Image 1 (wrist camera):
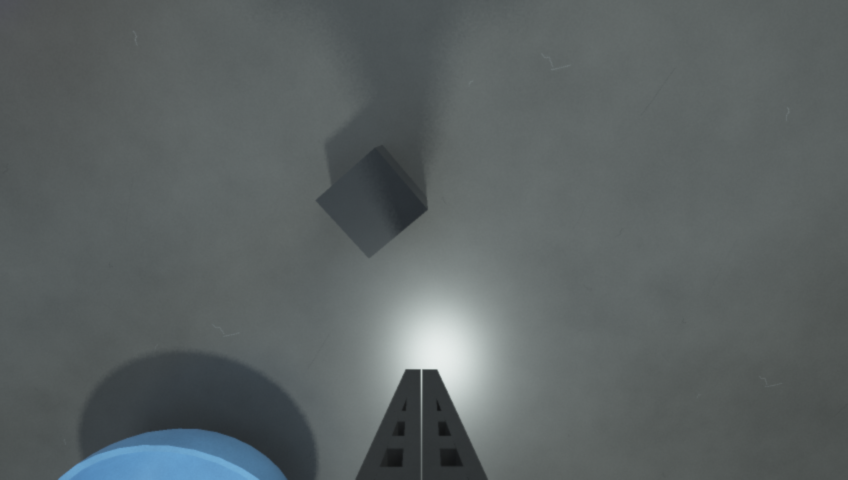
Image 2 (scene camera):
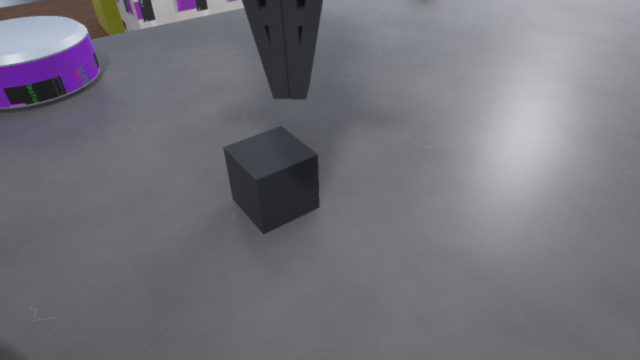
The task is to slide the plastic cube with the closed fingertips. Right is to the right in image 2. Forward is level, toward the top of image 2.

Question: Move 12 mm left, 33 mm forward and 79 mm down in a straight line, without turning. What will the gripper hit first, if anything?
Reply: The plastic cube
